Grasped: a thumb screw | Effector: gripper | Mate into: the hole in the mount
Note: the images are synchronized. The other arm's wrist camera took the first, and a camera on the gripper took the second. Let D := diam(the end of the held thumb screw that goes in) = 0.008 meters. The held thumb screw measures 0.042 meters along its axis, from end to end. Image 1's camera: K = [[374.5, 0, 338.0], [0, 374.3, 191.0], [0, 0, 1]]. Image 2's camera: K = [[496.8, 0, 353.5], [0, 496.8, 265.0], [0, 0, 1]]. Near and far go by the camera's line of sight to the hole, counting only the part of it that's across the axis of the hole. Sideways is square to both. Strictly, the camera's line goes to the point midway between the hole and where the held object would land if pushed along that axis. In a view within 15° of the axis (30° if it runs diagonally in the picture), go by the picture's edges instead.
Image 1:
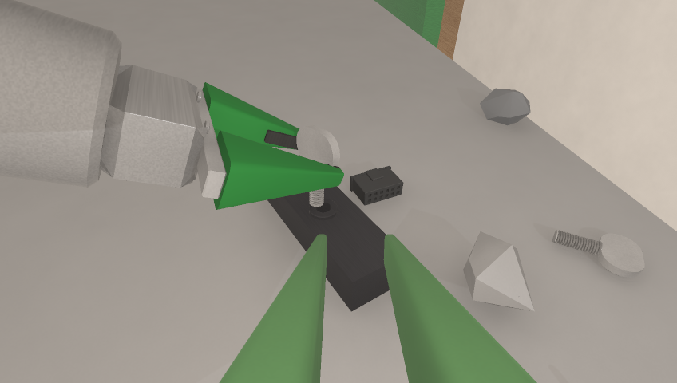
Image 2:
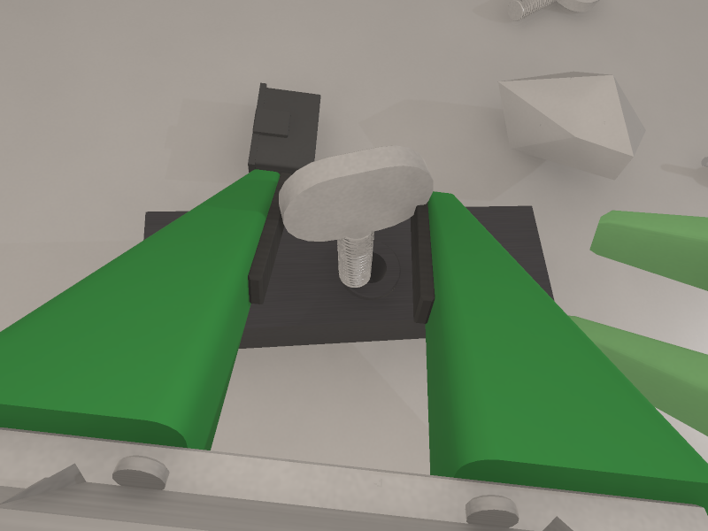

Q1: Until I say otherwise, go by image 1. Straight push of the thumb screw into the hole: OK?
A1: Not yet. Swing the thumb screw's top 3 degrees to the left and 9 degrees toward the viewer, pivoting on its tip. Move the thumb screw 3.6 mm to the right and 2.7 mm toward the viewer. Then push it straight in.
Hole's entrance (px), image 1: [323, 207]
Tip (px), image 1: [316, 203]
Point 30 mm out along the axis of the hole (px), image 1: [322, 160]
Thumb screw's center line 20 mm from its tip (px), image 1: [317, 170]
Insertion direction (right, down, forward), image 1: [-0.01, 0.78, 0.63]
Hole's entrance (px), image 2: [370, 267]
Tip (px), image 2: [354, 273]
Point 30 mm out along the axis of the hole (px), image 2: [395, 211]
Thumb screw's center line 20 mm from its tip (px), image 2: [355, 230]
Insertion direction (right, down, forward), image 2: [-0.13, 0.36, 0.92]
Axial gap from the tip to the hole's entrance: 0.7 mm
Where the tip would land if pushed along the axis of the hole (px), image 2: [354, 274]
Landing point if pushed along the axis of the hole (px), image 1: [316, 204]
